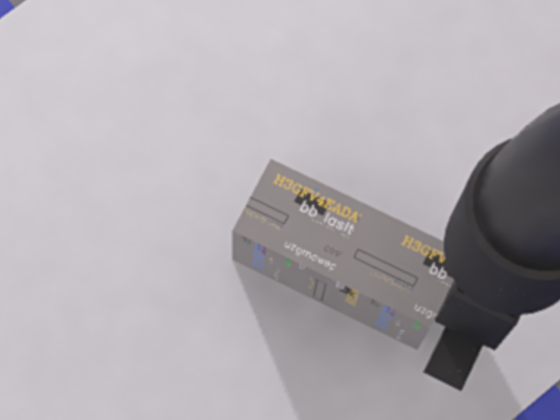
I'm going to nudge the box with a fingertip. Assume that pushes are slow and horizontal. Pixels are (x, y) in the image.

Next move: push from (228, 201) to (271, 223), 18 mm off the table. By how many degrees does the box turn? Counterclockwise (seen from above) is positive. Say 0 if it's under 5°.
0
